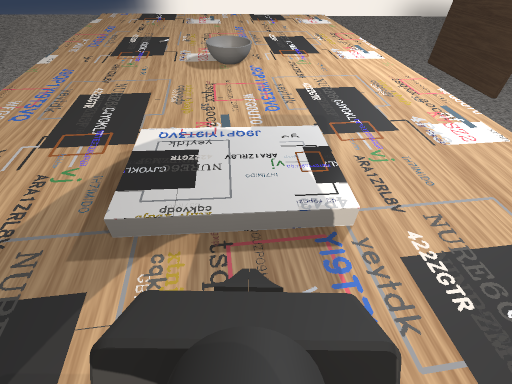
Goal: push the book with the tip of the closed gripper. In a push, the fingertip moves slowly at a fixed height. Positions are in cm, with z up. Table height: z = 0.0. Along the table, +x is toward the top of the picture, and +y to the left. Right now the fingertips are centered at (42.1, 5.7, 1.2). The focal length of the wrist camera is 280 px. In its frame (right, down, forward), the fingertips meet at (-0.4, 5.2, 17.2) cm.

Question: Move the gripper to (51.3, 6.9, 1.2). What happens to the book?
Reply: It slides along with almost no turn.

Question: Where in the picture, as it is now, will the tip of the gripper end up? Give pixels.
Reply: (237, 180)

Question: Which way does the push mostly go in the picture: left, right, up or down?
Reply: up

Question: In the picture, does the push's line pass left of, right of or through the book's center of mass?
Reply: Through it
